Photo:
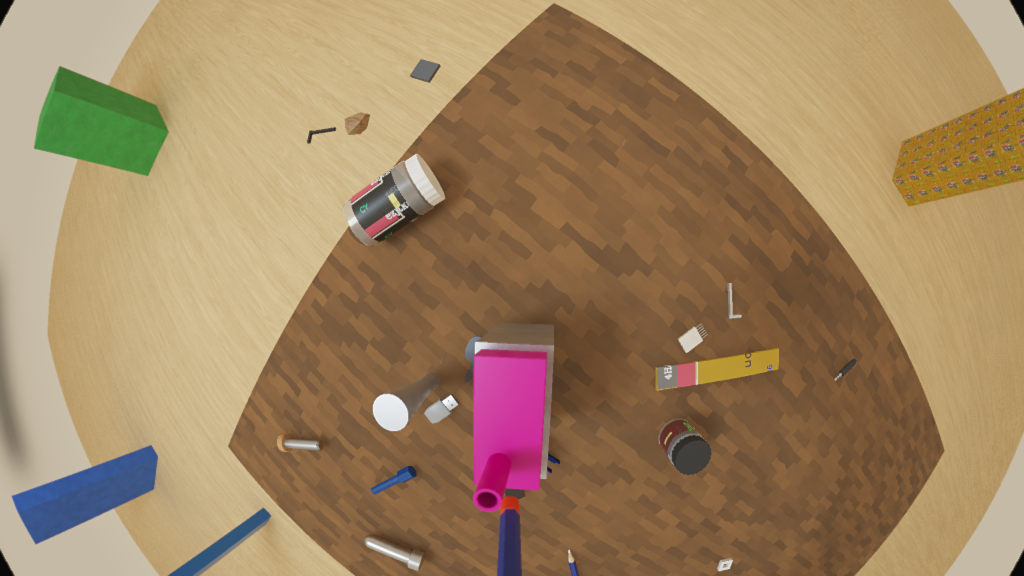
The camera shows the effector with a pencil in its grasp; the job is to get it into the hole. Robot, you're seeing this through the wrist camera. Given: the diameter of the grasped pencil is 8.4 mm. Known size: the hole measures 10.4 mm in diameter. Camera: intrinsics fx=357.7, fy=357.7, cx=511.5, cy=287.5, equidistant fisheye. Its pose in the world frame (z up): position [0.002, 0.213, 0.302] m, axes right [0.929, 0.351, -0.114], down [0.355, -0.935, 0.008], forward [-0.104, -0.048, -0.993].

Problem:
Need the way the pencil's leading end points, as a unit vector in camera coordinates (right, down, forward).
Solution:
[0.00, 0.03, 1.00]
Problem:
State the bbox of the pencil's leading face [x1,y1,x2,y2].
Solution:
[503, 496, 517, 508]
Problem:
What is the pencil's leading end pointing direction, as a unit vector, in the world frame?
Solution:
[-0.09, -0.07, -0.99]
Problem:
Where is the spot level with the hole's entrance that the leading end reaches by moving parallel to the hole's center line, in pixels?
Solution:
x=513, y=489
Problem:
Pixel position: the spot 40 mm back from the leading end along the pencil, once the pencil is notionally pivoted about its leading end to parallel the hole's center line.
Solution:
x=497, y=560
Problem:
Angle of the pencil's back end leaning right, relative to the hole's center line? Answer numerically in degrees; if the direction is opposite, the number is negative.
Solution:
6
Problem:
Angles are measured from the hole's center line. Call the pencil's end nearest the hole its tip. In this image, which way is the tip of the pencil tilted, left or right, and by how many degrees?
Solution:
Left, 6 degrees
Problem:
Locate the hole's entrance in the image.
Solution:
x=487, y=500
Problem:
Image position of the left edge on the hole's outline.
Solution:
x=477, y=497
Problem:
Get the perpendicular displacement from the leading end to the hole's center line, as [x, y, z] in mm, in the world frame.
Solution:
[-9.2, -12.4, 0.0]
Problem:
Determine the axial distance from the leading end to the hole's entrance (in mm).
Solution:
12.0 mm
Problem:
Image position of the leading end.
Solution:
x=510, y=502
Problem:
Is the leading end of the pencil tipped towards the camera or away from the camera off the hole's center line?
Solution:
away
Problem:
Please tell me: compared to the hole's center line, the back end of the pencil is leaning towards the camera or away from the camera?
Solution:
towards
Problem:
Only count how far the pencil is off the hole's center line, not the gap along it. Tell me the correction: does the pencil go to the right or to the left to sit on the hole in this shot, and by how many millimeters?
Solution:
To the left, 10.8 millimeters
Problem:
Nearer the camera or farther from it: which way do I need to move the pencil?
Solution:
Farther from it.
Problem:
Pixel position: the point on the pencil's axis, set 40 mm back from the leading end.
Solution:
x=509, y=558
